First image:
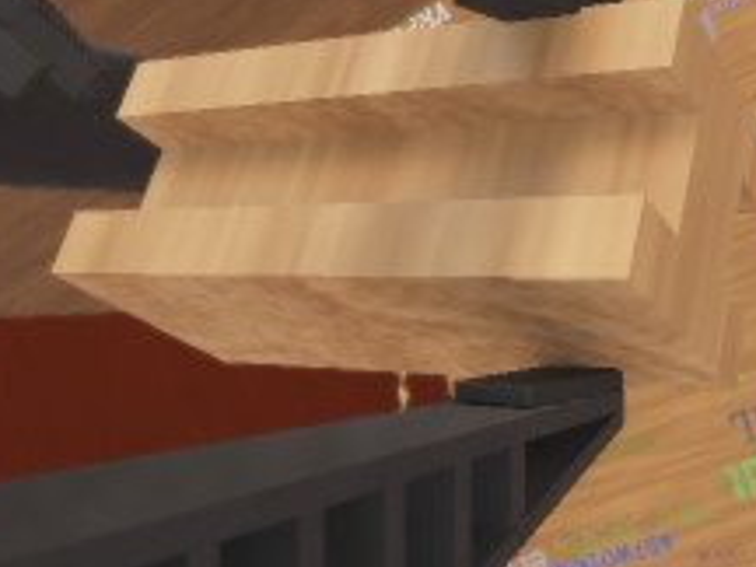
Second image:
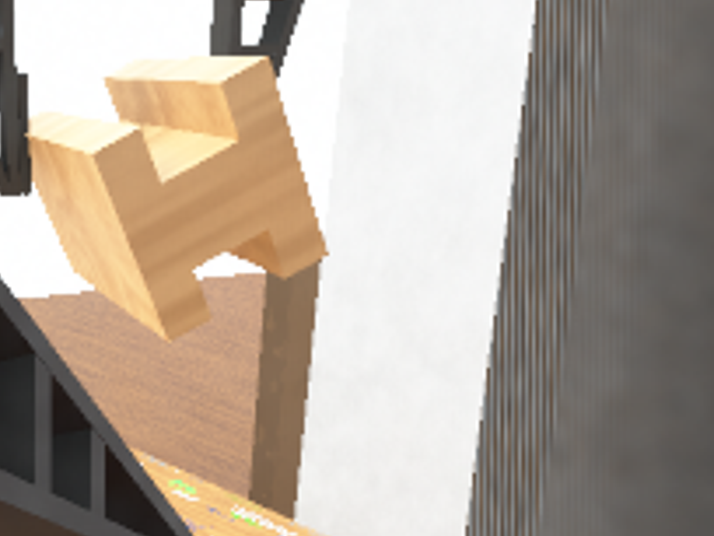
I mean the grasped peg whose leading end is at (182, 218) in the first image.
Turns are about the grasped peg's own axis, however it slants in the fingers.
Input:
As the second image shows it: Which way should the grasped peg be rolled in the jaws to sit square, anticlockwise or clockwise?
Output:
clockwise

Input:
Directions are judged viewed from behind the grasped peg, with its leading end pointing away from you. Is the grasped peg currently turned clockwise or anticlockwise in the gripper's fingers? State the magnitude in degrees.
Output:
clockwise, 25 degrees

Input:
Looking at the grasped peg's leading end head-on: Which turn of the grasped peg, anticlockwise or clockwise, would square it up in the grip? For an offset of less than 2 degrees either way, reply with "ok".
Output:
clockwise

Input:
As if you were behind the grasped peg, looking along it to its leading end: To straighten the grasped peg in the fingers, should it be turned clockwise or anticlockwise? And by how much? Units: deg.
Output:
anticlockwise, 25 degrees
